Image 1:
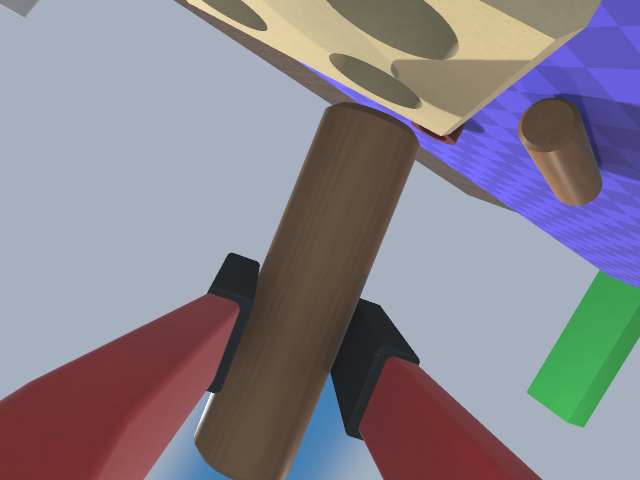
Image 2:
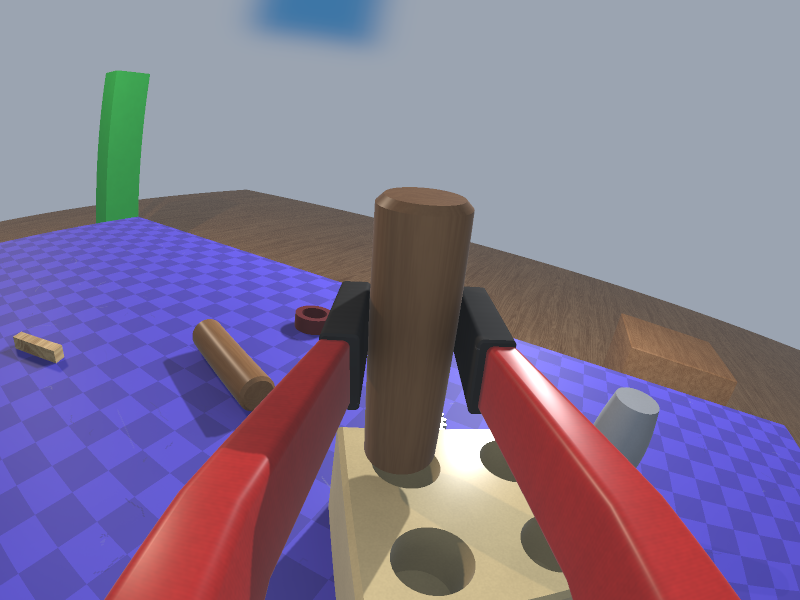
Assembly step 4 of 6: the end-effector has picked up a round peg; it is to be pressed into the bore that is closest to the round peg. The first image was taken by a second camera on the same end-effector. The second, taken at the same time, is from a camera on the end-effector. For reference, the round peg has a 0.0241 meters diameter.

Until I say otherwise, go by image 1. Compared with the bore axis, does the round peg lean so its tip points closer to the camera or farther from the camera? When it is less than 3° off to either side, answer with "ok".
Farther
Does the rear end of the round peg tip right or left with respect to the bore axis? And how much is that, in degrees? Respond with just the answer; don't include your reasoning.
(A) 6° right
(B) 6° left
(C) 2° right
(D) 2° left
A
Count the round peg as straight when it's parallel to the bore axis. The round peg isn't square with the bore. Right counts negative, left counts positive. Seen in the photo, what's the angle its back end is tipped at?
-6°
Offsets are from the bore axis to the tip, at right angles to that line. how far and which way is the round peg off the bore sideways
4 mm right
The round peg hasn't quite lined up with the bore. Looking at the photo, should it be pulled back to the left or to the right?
It should be pulled back to the left.
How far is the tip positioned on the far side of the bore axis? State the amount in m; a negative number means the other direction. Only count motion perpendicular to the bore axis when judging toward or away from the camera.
-0.003
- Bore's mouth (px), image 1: [375, 82]
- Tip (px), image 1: [375, 121]
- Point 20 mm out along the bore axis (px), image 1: [335, 156]
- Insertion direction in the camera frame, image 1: [0.47, -0.88, -0.09]
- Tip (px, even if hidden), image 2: [399, 451]
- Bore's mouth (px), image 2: [406, 463]
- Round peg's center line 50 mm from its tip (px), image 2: [412, 326]
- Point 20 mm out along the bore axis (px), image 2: [416, 421]
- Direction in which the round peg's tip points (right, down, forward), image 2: [-0.07, 0.89, 0.45]
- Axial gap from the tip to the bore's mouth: 0.009 m
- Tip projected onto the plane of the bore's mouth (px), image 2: [395, 469]
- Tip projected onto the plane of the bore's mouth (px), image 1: [393, 88]
